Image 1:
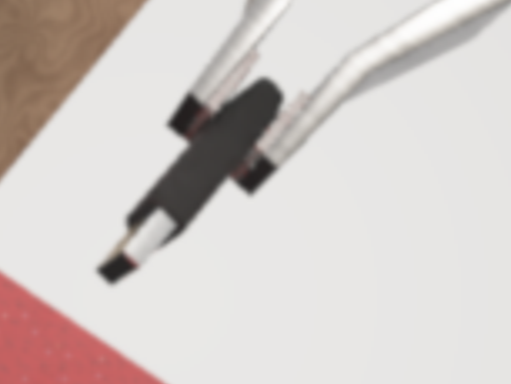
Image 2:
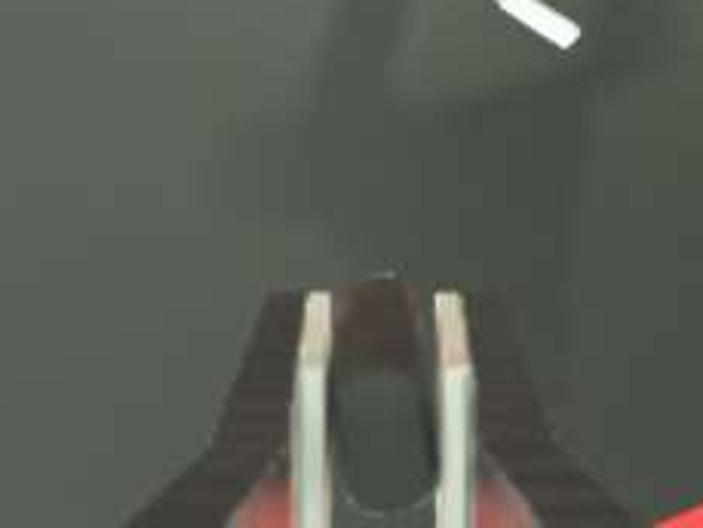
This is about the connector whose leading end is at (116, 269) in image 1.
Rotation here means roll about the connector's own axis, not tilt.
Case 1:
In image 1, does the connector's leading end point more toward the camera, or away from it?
toward

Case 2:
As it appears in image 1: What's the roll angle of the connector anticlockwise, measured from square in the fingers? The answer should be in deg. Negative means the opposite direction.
-9
